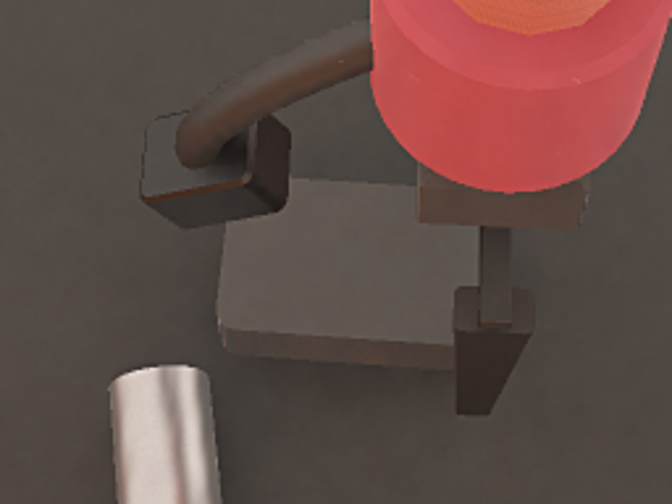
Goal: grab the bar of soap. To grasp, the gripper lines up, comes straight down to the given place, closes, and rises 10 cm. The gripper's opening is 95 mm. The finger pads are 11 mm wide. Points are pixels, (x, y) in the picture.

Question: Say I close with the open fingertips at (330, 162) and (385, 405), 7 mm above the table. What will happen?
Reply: It's held firmly, and lifts cleanly.
